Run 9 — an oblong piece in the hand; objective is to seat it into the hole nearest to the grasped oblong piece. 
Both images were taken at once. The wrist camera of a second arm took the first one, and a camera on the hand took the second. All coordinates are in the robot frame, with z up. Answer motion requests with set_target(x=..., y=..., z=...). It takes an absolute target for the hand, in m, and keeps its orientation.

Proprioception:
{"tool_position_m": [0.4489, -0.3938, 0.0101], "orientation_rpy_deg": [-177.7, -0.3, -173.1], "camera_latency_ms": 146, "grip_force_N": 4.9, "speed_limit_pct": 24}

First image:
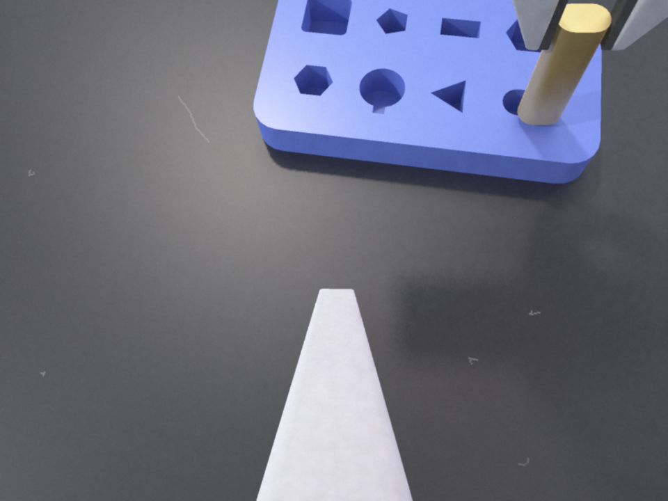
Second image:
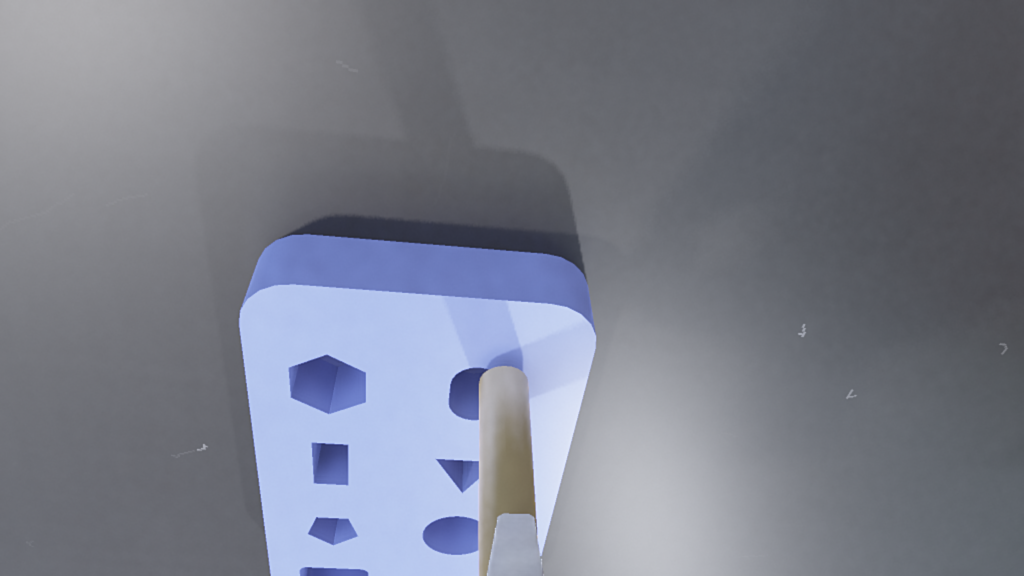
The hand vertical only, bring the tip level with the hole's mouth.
set_target(x=0.4489, y=-0.3938, z=0.0079)
